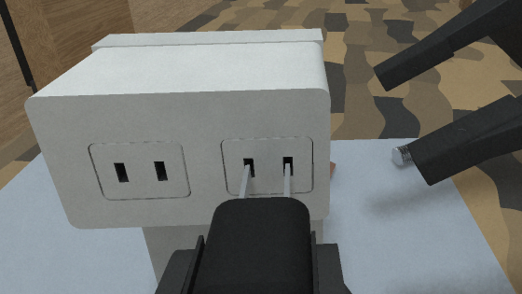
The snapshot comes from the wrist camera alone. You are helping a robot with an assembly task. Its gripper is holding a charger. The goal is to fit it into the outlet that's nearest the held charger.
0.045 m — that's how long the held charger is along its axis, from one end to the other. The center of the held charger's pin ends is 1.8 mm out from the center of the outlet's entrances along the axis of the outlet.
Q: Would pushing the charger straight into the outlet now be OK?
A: Yes. It's lined up and straight, so slide it straight in.
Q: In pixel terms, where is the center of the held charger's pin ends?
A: (268, 171)
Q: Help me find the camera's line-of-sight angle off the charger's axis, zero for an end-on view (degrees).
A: 42
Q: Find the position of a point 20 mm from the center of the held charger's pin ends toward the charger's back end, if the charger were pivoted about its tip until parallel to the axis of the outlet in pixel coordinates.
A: (262, 223)
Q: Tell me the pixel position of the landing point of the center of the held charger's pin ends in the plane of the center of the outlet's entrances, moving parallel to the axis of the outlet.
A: (268, 167)
